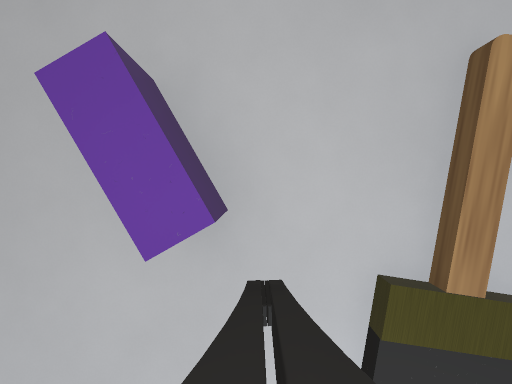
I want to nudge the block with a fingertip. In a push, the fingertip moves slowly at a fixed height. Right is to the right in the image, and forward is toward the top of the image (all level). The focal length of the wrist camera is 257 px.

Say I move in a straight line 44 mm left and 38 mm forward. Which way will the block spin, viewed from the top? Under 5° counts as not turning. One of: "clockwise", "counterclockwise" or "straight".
clockwise
